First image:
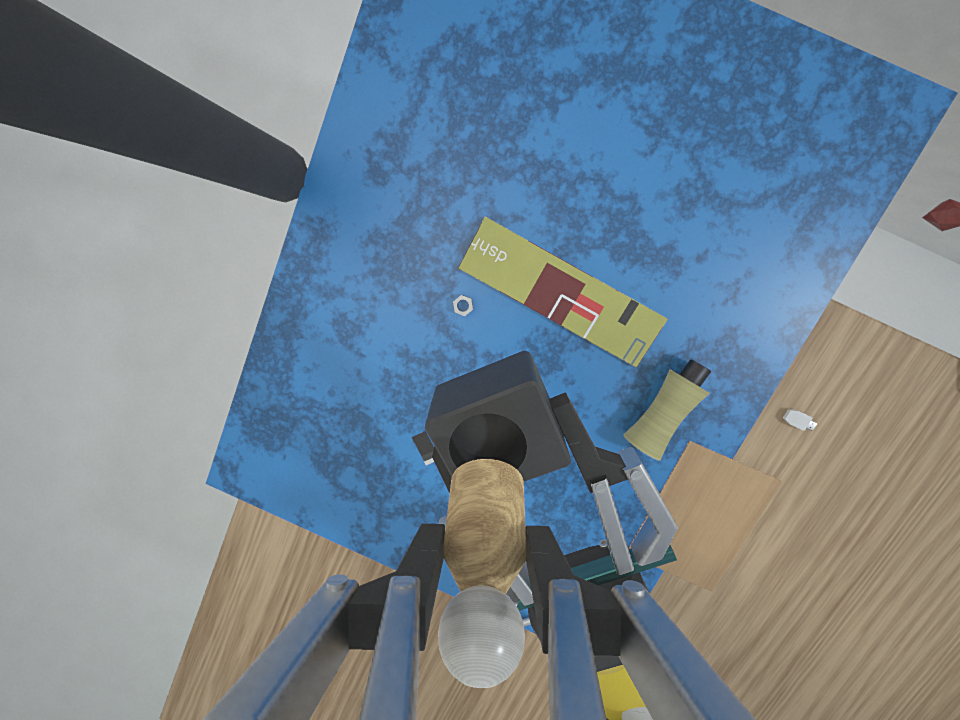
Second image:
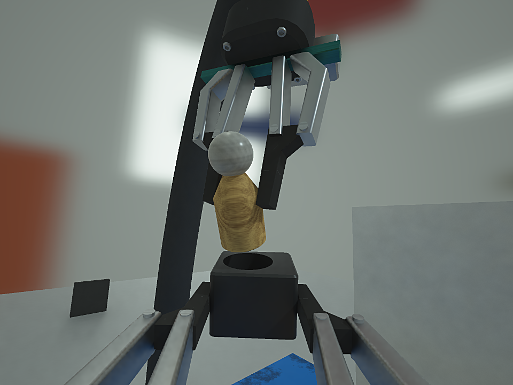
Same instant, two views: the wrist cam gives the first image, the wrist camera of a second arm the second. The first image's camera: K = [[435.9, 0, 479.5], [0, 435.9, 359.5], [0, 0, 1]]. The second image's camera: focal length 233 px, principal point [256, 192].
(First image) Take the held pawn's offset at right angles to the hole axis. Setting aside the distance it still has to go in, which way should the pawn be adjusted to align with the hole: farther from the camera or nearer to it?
Nearer
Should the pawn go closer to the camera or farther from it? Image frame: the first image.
Closer
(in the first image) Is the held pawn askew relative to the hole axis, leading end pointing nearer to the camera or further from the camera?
nearer
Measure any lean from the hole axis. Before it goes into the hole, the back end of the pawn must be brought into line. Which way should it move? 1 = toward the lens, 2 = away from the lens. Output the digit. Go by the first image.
1
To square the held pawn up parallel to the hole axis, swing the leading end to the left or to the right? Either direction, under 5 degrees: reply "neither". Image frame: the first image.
neither
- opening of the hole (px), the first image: [487, 448]
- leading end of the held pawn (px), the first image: [487, 481]
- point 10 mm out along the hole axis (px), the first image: [487, 463]
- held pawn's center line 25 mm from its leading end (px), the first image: [484, 549]
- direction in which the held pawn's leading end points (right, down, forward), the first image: [0.05, -0.60, 0.80]
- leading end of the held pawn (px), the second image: [243, 240]
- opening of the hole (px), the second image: [248, 260]
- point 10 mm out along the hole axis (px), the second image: [248, 243]
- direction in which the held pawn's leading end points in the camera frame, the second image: [0.12, 0.95, 0.28]
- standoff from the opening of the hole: 0.0129 m
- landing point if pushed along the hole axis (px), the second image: [243, 263]
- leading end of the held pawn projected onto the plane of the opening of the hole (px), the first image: [487, 460]
